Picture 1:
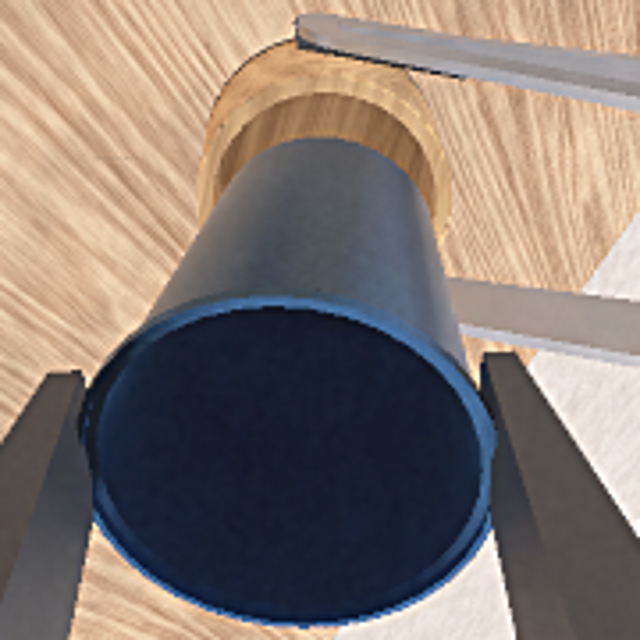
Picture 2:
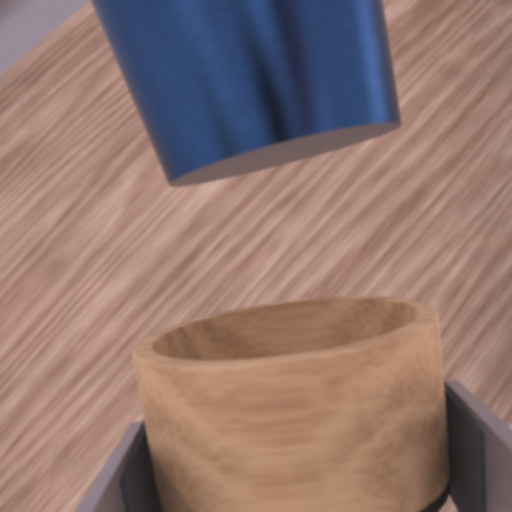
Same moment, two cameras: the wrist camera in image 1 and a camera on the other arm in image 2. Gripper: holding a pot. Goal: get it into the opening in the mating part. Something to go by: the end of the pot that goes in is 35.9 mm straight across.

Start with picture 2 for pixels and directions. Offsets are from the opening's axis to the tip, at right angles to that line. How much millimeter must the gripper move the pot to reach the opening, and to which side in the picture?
3.6 mm to the left
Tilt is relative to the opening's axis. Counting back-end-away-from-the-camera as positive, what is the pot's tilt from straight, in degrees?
4 degrees
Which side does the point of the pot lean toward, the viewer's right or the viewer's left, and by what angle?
The viewer's right, 7°
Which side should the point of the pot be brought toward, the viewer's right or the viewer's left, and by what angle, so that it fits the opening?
The viewer's left, 7°
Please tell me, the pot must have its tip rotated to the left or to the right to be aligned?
To the left.
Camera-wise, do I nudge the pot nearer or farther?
nearer
